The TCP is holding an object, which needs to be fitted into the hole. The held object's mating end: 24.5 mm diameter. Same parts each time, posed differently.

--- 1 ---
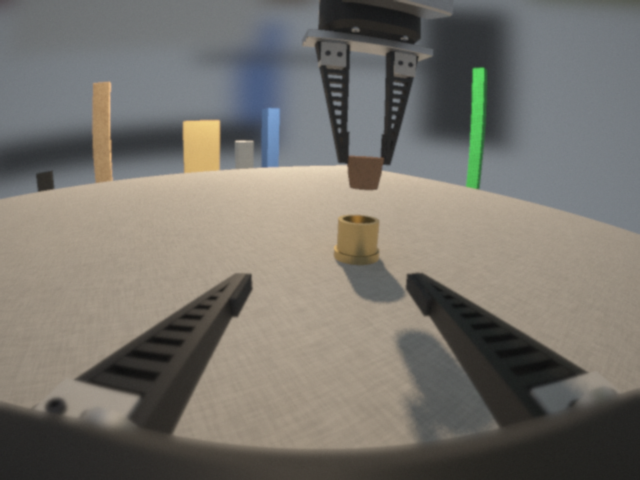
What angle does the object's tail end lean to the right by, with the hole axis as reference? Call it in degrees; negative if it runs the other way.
0

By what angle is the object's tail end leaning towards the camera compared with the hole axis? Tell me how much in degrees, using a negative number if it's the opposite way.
0

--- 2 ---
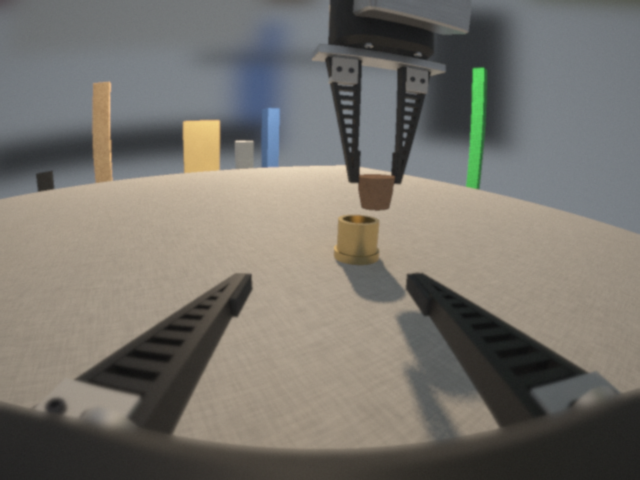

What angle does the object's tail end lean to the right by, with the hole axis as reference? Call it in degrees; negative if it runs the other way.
-3

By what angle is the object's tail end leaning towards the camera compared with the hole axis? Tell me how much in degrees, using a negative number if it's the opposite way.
1

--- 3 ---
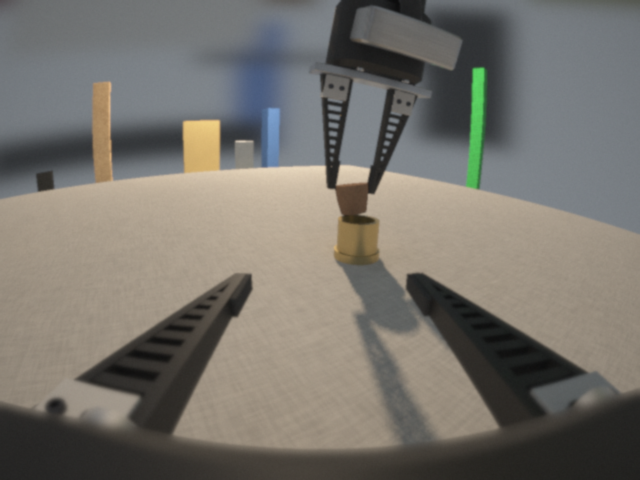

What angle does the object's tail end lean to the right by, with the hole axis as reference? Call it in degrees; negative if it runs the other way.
-9

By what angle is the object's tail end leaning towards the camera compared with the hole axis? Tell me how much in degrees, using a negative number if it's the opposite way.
-3

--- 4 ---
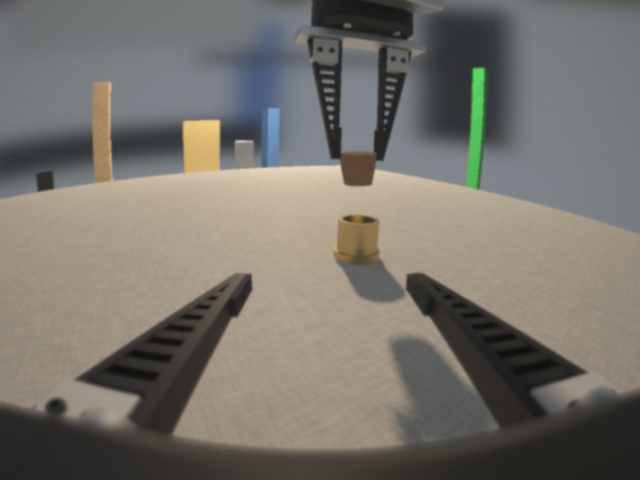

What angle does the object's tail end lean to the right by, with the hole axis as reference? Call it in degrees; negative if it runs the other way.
-3

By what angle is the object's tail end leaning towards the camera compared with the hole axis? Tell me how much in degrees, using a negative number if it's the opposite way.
4

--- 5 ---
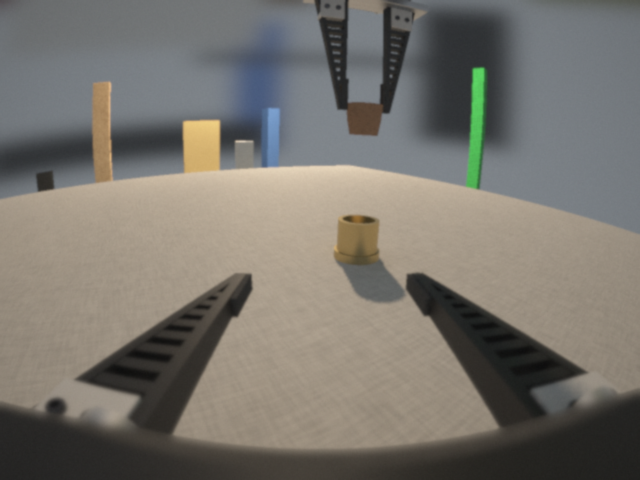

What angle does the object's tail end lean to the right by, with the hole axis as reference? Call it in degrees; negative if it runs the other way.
0

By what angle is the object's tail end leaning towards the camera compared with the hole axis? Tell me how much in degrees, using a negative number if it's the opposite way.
0

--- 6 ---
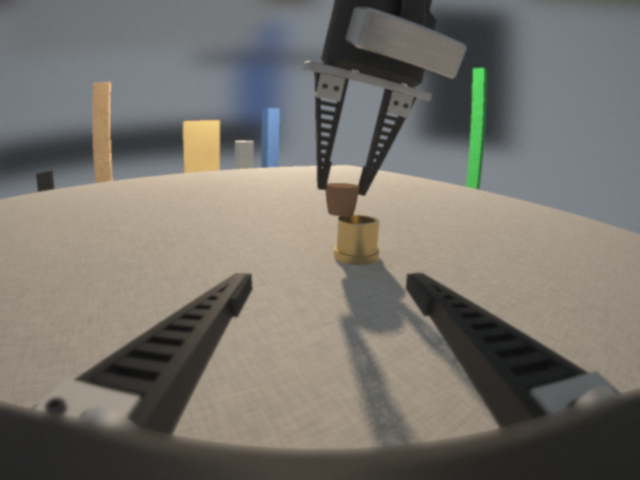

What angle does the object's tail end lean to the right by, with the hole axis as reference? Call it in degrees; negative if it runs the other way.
0

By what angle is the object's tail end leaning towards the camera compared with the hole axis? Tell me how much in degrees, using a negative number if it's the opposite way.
0

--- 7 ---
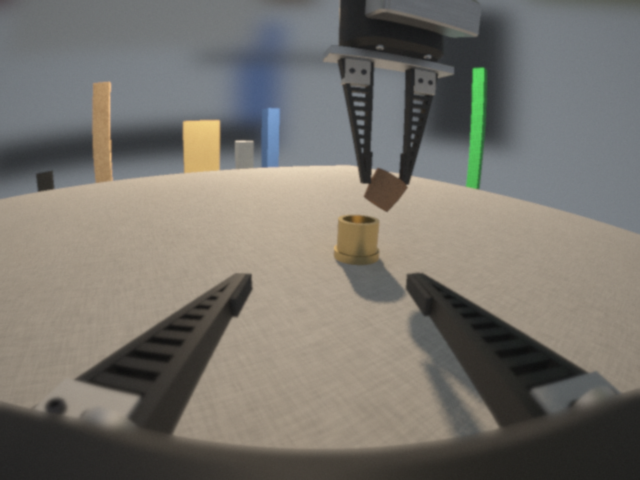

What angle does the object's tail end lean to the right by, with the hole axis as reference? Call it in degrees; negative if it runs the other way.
29

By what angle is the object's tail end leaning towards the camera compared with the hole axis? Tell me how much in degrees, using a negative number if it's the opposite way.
-16

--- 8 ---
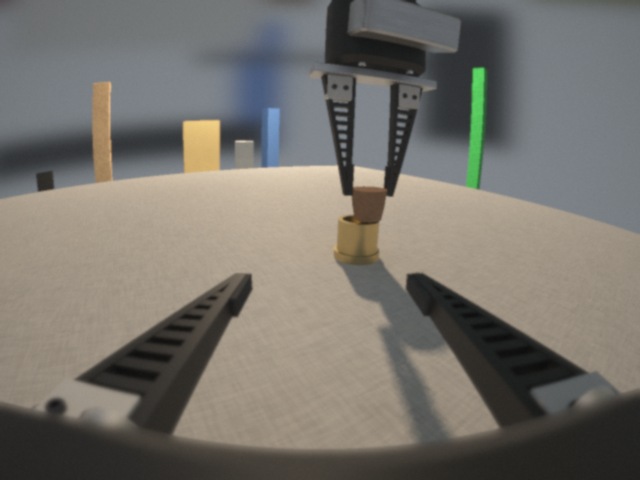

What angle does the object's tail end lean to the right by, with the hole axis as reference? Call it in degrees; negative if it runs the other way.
-1

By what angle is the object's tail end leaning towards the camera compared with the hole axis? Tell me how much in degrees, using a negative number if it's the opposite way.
1
